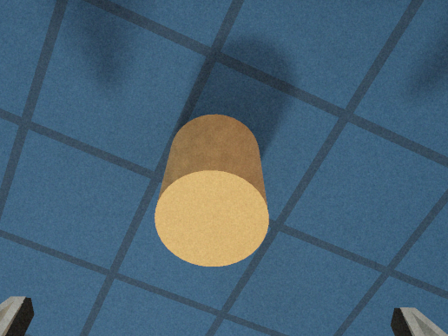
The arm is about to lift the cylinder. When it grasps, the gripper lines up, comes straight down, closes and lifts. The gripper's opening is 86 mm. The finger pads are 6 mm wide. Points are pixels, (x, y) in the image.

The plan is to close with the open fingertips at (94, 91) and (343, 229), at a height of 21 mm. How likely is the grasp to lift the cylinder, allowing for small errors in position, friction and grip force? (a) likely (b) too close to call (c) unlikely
b
